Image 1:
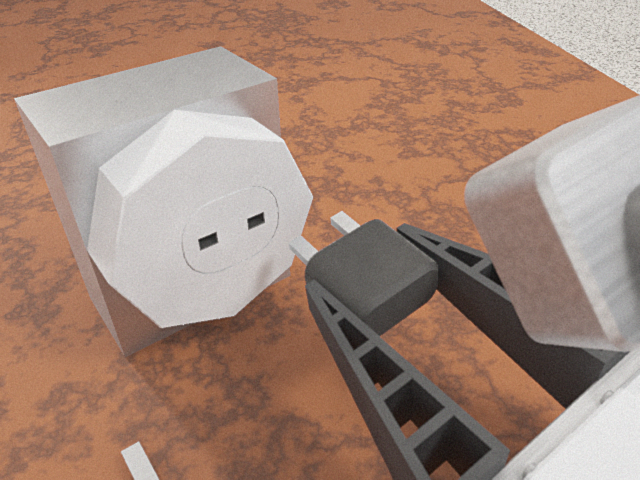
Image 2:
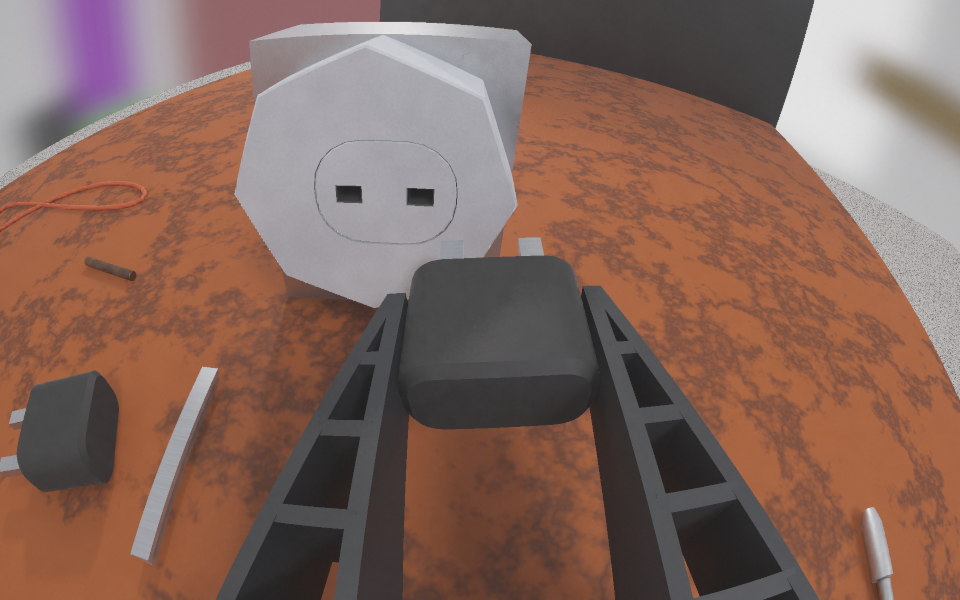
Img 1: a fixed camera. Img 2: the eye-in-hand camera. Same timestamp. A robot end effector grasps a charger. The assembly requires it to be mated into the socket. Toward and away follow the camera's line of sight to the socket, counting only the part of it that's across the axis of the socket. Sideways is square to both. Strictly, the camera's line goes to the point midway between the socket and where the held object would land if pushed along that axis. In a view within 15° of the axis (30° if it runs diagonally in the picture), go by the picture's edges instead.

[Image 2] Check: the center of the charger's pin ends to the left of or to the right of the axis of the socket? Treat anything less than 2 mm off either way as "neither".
Right

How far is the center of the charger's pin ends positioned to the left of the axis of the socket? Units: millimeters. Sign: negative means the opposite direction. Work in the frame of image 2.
-33.1

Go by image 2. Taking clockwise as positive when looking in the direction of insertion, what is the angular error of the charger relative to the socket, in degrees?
-8°

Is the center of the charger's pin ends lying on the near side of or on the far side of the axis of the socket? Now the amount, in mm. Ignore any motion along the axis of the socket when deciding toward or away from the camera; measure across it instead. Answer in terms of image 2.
Far side, 4.9 mm

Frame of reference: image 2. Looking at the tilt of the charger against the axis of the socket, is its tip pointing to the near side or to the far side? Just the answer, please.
Near side

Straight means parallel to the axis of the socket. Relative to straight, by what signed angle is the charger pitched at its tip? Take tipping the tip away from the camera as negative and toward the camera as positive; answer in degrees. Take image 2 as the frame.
+3°
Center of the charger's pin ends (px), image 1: [315, 229]
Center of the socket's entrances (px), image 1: [232, 230]
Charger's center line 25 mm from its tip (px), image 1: [352, 261]
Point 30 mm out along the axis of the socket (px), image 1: [272, 270]
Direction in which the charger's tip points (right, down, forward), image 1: [-0.59, -0.53, 0.60]
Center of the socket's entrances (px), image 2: [384, 195]
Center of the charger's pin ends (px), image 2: [490, 243]
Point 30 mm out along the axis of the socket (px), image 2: [364, 251]
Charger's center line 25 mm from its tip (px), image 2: [494, 304]
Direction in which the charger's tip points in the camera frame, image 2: [-0.03, -0.70, 0.72]
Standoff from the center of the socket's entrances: 11.7 mm
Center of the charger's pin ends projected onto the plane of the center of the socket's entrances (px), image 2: [489, 222]
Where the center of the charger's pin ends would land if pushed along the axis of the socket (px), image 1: [299, 216]

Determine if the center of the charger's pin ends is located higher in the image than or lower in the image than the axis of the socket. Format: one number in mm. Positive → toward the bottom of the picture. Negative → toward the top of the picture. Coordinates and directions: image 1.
-23.4

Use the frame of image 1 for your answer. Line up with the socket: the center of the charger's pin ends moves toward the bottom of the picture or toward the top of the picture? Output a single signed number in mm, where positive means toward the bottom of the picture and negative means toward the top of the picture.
23.4
